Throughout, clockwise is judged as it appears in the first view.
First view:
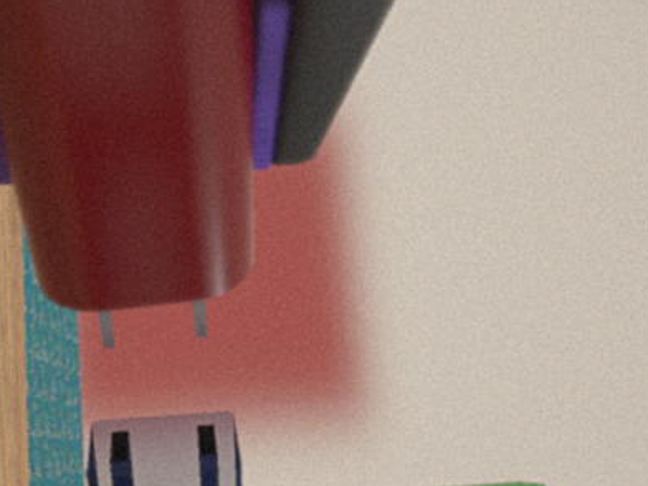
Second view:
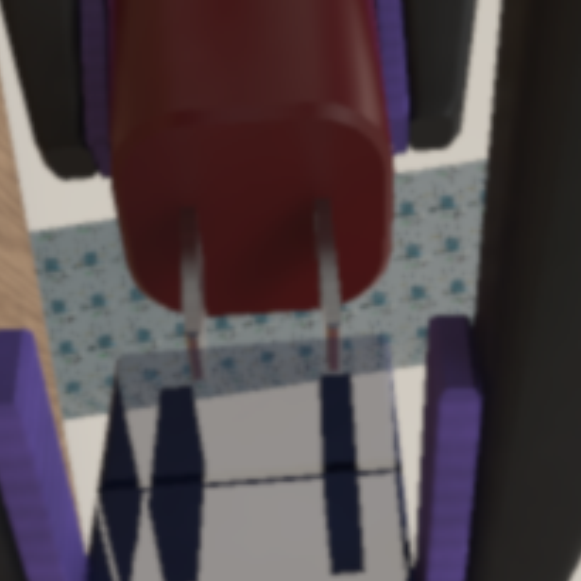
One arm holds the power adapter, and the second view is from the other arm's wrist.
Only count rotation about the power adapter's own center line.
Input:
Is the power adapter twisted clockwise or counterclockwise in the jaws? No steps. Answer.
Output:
Counterclockwise
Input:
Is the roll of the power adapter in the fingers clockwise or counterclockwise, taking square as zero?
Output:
Counterclockwise
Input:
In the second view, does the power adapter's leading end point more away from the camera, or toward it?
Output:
Toward
